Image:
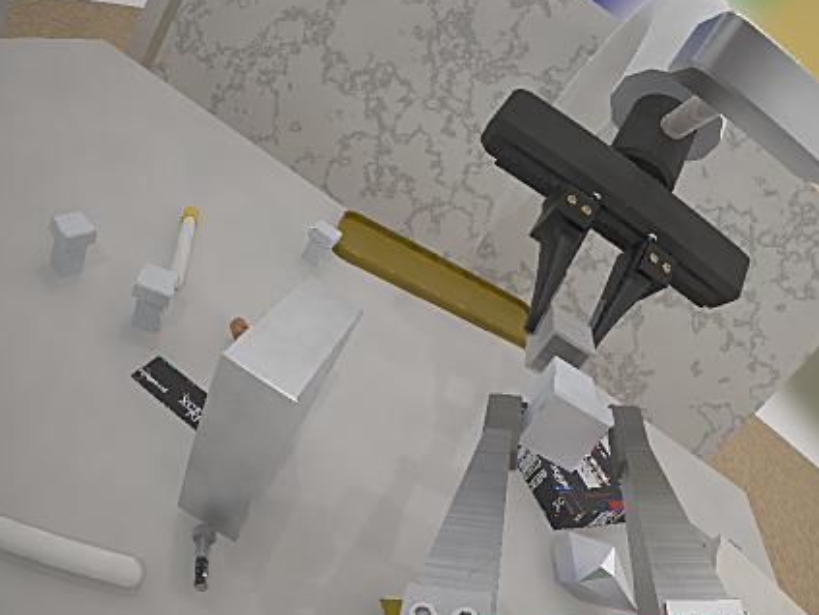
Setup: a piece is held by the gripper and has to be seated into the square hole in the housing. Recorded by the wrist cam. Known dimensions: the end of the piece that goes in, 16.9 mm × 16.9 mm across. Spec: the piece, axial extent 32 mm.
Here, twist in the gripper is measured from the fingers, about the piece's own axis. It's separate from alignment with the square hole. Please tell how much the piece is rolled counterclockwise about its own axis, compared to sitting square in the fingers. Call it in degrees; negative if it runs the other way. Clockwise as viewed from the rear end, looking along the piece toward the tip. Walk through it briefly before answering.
Across its tip, its midline runs from [542, 372] to [579, 394]
Square in the fingers, that would run from [538, 381] to [583, 385]
So it's rolled about 28° clockwise
=> -28
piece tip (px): [561, 383]
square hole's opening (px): [559, 360]
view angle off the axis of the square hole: 28 degrees
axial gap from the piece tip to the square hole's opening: 18.2 mm
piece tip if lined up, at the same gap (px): [561, 383]
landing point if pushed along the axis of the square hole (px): [559, 360]
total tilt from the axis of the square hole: 0 degrees
